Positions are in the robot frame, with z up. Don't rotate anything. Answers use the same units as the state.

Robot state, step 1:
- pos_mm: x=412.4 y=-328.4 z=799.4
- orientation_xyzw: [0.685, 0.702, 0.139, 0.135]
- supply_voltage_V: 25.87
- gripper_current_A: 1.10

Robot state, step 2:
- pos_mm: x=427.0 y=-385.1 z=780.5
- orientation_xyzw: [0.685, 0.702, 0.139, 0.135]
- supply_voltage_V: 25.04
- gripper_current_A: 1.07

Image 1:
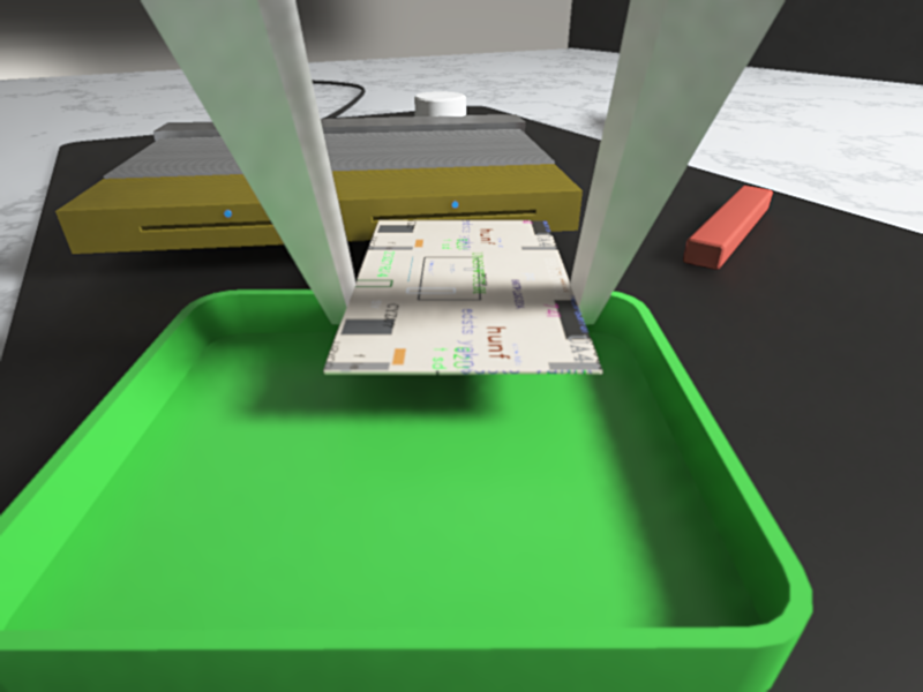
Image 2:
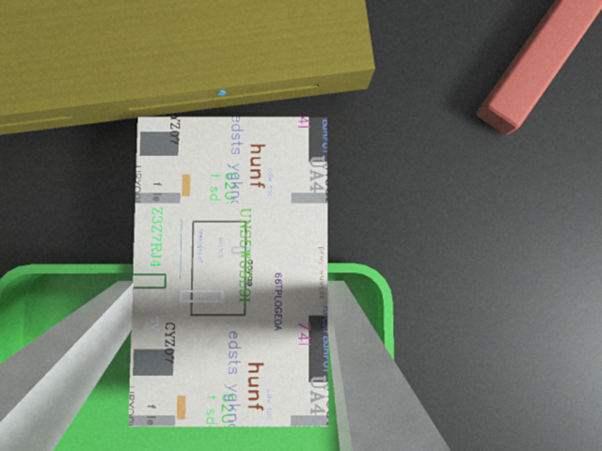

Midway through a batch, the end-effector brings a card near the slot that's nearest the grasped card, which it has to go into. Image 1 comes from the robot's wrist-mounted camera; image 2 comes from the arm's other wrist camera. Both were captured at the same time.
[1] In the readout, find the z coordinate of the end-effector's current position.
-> 780.5

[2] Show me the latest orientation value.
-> [0.685, 0.702, 0.139, 0.135]

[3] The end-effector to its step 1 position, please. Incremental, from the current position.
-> x=-14.6 y=56.7 z=18.9
